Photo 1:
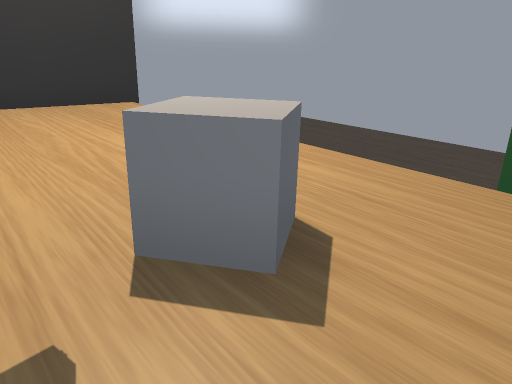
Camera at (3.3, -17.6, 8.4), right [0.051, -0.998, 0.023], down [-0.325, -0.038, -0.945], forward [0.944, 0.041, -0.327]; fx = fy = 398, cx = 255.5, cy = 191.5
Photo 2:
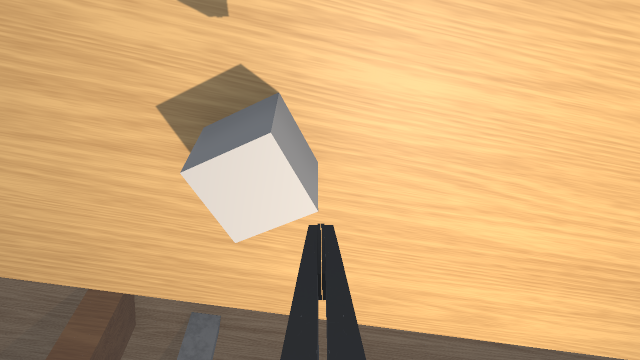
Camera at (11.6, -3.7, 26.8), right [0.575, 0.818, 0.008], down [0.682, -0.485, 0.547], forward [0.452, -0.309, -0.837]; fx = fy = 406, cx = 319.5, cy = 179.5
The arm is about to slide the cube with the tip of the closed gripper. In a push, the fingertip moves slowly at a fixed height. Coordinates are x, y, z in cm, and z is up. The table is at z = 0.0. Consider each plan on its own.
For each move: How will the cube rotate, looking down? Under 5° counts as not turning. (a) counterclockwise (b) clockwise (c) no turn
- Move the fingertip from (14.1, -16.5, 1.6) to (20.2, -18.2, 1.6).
a
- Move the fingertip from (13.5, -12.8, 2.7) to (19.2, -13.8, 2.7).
b
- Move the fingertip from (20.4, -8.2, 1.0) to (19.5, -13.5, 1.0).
a
